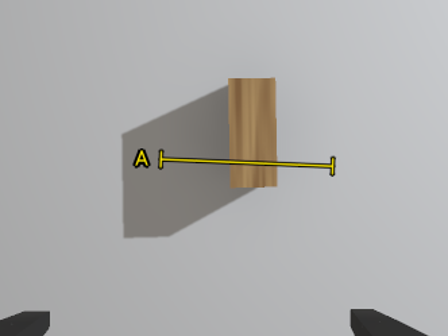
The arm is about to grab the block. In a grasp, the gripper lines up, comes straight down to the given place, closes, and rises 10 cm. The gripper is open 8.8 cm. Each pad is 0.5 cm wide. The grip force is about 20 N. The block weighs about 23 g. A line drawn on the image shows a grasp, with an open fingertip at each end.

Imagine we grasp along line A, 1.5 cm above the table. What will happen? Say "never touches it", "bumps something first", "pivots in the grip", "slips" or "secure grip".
secure grip
